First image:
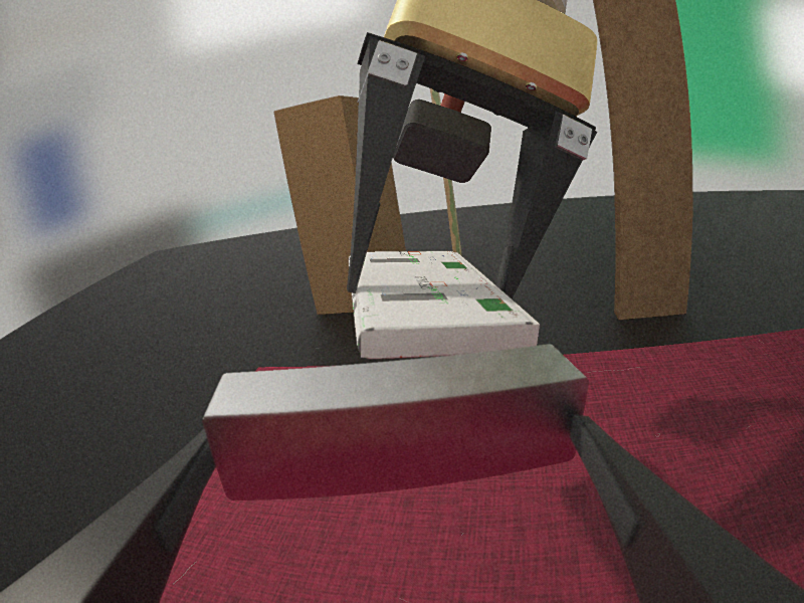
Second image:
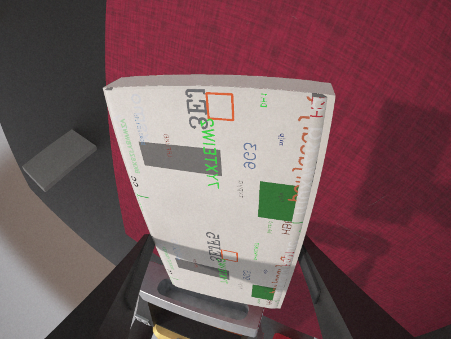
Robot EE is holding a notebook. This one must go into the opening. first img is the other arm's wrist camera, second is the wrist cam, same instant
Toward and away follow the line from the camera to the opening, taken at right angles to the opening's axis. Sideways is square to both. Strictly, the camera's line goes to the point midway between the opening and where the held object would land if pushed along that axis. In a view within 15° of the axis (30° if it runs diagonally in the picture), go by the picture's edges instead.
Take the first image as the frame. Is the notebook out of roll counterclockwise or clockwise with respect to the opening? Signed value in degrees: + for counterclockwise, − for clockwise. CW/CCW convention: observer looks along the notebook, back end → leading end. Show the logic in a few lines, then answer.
Across its leading end, its midline runs from (358, 344) to (536, 336)
Matched to the opening, that would run from (359, 349) to (537, 331)
So it's rolled about 3° counterclockwise
Answer: 3
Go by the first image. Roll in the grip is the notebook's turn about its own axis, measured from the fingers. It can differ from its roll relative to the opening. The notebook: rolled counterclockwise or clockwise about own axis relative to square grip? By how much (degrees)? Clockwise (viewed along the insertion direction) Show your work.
Across its leading end, its midline runs from (358, 344) to (536, 336)
Square in the fingers, that would run from (362, 318) to (530, 359)
So it's rolled about 17° clockwise
Answer: 17° clockwise
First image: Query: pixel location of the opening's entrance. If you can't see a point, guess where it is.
(408, 393)
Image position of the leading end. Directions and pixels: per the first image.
(452, 340)
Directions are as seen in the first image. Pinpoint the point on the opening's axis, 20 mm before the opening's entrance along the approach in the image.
(398, 361)
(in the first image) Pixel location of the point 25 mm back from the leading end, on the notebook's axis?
(436, 315)
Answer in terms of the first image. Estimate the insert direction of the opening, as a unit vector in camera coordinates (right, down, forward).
[0.13, 0.31, -0.94]
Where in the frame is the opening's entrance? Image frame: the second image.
(200, 299)
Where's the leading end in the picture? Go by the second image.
(225, 290)
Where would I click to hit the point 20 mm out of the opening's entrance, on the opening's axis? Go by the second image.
(196, 286)
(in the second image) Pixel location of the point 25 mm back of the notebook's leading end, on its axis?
(223, 269)
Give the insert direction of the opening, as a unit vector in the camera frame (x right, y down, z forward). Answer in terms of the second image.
[0.05, 0.81, 0.59]
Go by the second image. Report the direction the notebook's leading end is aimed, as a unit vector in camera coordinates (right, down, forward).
[0.05, 0.81, 0.59]
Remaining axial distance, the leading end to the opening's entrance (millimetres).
29.3 mm
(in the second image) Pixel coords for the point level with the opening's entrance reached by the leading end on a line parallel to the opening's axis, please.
(227, 308)
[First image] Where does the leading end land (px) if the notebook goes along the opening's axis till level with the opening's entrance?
(477, 382)
